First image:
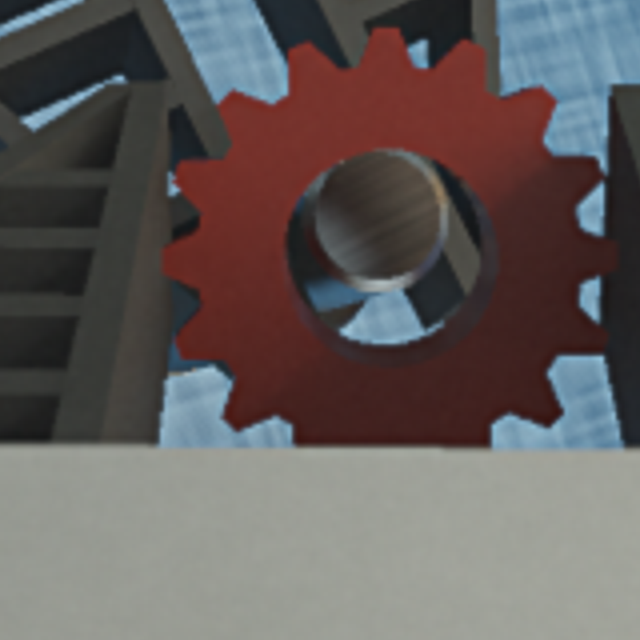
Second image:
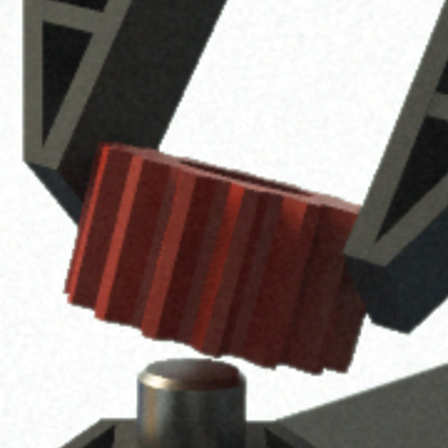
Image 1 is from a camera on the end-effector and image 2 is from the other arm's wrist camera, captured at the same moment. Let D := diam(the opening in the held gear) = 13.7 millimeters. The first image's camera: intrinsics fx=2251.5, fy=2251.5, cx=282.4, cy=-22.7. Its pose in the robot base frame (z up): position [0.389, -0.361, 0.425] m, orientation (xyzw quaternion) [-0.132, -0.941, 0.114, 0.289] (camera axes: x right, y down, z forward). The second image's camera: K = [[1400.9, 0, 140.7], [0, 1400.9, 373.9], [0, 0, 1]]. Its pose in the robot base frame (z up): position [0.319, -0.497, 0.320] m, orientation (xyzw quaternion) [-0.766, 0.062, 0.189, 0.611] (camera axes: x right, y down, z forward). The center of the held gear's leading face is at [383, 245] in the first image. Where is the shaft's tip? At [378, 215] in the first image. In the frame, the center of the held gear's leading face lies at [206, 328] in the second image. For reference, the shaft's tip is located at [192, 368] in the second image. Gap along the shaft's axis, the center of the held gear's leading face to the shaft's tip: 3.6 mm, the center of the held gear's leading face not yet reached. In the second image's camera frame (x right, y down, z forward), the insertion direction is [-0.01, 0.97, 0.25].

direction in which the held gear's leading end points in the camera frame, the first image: [0.02, 0.06, 1.00]
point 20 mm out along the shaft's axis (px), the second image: [196, 161]
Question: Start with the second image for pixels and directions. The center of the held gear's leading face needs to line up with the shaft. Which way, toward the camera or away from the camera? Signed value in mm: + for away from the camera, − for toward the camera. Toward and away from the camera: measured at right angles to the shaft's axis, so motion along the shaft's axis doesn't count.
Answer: -2.0
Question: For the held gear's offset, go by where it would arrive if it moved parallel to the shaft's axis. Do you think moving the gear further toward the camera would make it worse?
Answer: No
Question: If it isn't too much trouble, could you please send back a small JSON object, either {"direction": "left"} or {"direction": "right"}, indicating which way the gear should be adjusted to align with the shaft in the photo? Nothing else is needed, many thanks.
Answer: {"direction": "left"}
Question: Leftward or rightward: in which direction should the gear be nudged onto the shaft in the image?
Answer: Leftward
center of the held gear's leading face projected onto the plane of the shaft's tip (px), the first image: [372, 249]
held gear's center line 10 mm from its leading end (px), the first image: [387, 253]
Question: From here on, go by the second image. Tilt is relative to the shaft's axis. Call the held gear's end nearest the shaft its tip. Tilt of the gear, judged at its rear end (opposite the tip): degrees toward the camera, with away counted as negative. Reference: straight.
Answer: -3°
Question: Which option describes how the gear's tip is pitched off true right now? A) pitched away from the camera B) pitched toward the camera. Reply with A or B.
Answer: B
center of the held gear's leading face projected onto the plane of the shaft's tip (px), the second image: [205, 364]
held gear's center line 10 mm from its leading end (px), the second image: [233, 229]
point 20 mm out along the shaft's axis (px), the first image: [445, 184]
